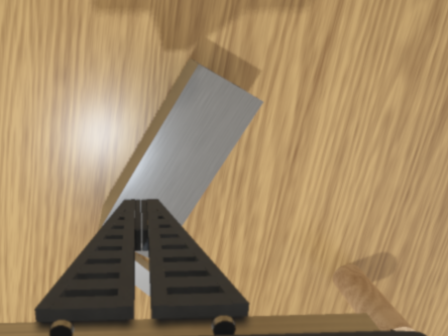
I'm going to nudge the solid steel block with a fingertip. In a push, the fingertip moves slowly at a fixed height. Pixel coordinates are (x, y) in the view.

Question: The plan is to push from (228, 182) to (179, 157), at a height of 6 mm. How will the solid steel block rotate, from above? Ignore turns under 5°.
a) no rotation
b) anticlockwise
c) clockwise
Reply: a
